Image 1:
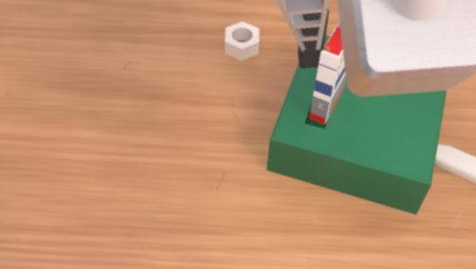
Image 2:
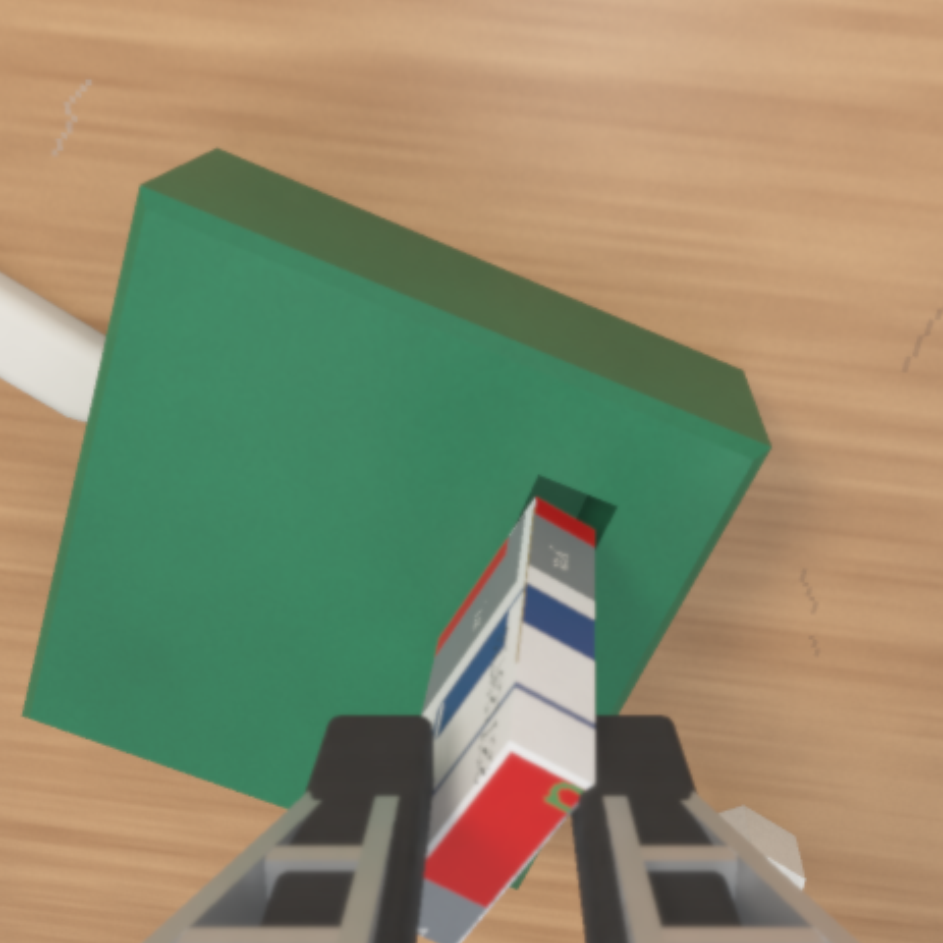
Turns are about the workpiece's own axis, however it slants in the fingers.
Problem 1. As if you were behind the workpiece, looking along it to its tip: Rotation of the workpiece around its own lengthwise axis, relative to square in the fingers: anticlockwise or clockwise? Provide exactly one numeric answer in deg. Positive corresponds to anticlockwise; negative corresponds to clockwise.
-31
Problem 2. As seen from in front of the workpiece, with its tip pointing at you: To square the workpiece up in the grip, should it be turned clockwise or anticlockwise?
Clockwise
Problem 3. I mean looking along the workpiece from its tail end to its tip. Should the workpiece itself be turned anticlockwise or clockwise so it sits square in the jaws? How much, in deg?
Anticlockwise, 31 degrees
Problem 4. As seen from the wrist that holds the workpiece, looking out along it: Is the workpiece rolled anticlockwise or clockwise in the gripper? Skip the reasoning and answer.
Clockwise
